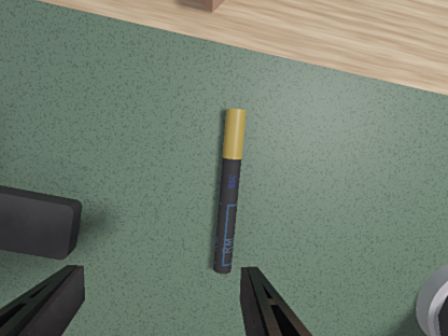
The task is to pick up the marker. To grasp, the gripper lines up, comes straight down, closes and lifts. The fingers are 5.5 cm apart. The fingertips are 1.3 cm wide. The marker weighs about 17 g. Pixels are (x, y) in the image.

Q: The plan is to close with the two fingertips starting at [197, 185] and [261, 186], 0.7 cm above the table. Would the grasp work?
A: Yes
